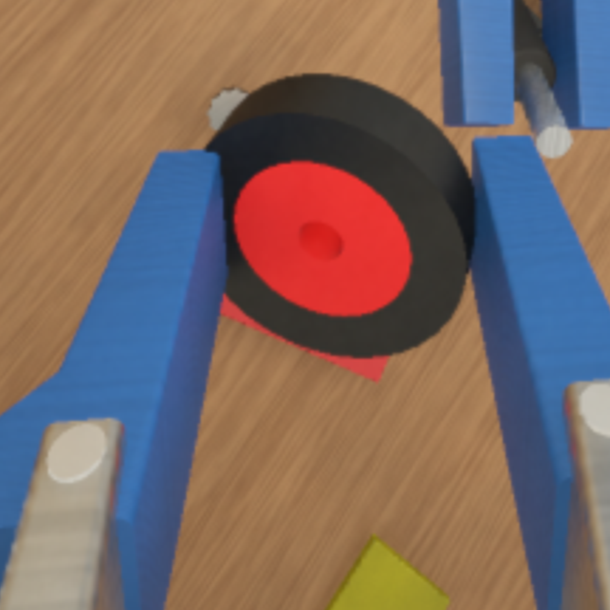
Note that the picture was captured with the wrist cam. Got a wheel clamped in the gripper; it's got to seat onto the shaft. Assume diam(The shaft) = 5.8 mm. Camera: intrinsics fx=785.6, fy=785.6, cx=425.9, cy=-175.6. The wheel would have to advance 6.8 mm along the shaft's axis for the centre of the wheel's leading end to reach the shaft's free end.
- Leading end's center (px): (343, 190)
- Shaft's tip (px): (554, 141)
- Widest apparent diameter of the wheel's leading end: 276 px
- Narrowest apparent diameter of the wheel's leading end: 211 px
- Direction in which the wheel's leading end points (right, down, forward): [0.23, -0.28, 0.93]
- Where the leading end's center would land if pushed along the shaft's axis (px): (343, 160)
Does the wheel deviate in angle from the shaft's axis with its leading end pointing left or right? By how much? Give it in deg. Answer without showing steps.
Right, 19°
